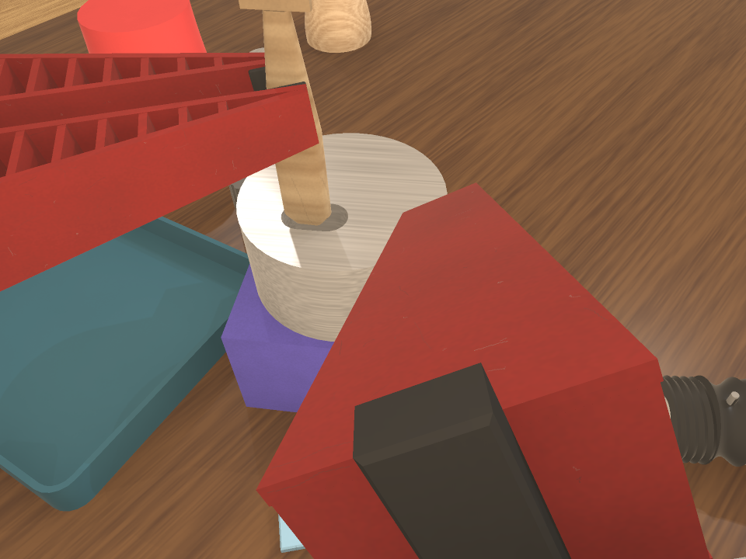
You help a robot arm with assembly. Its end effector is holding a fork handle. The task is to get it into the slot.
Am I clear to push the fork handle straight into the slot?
No. Twist the fork handle 2.7° anticlockwise, as seen from its tail end. Then guide it straight in.

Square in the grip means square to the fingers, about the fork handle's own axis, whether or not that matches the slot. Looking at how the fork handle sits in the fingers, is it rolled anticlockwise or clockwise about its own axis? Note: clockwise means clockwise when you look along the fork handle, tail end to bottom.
clockwise

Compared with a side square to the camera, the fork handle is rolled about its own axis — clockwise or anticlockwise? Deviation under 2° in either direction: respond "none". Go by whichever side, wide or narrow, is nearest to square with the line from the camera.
clockwise
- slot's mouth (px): (314, 216)
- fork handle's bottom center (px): (309, 220)
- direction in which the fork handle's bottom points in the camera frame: [0.04, 0.67, 0.74]

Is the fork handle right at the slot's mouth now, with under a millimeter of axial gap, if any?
yes
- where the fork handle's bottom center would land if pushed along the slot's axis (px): (309, 221)
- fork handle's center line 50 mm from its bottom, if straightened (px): (288, 87)
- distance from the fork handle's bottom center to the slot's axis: 3 mm
